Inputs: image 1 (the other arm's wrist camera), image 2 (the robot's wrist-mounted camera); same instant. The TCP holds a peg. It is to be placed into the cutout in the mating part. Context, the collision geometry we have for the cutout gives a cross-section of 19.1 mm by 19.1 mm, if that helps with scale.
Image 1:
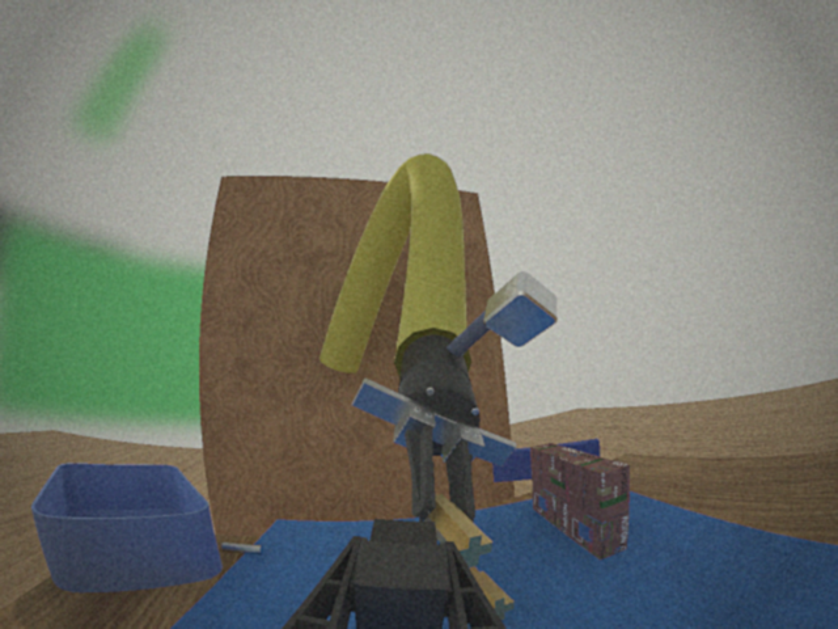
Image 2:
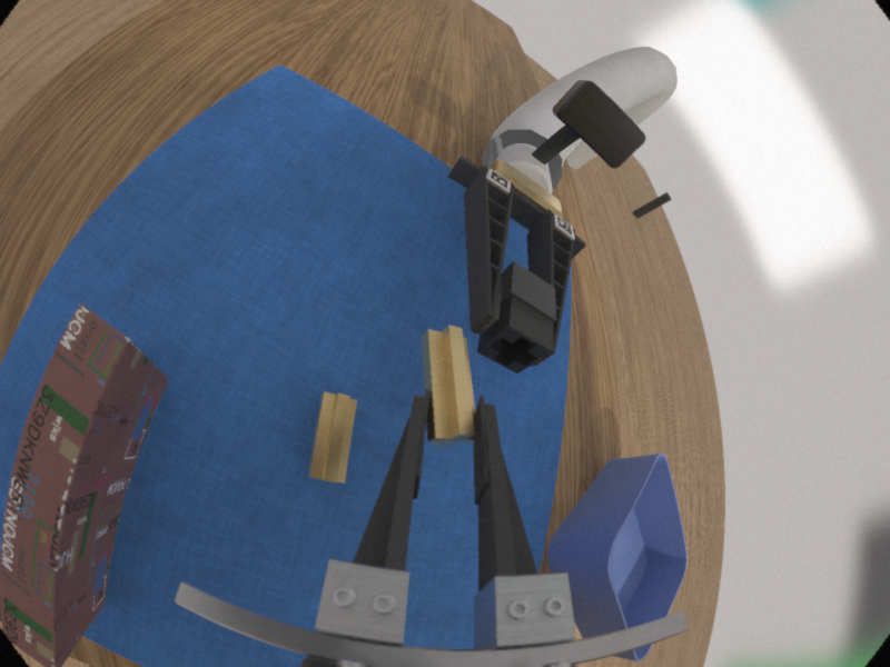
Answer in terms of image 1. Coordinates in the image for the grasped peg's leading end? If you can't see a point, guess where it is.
(474, 552)
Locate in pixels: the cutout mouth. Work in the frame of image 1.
(403, 542)
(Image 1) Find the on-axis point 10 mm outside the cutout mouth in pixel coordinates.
(404, 529)
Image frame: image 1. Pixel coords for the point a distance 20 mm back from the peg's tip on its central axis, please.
(453, 528)
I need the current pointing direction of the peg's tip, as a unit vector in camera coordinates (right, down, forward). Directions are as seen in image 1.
[0.33, -0.07, -0.94]
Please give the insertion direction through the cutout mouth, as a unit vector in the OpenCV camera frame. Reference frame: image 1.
[0.01, -0.08, -1.00]
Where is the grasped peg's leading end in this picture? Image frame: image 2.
(444, 337)
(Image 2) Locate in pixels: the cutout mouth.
(514, 352)
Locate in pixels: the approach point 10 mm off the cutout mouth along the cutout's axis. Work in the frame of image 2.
(512, 372)
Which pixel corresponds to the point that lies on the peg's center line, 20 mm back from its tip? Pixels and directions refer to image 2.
(448, 385)
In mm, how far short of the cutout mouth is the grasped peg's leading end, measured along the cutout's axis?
4 mm
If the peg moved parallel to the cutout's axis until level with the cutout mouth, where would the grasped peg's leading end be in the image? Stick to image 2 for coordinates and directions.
(446, 329)
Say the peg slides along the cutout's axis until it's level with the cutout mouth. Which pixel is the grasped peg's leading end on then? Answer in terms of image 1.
(475, 557)
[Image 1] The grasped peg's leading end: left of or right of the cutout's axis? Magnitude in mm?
27 mm right
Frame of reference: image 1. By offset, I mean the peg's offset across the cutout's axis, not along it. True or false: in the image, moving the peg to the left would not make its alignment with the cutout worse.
True
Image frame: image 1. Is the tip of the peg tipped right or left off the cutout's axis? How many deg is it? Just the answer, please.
19° right
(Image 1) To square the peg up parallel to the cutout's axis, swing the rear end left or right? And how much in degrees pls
19° right
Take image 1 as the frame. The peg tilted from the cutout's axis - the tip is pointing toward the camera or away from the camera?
away
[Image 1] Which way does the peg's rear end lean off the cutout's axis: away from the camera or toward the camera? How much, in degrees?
2° toward
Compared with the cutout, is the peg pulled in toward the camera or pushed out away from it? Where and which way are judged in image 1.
Pushed out
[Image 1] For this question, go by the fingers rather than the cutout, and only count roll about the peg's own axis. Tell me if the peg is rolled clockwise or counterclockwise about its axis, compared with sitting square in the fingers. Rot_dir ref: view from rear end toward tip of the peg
clockwise
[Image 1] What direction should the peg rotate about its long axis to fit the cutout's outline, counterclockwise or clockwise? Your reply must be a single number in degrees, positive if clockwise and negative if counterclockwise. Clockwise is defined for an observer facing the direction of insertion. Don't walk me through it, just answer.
-1
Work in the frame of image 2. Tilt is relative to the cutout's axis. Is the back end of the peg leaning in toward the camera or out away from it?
away
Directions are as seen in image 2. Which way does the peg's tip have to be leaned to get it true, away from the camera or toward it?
Away
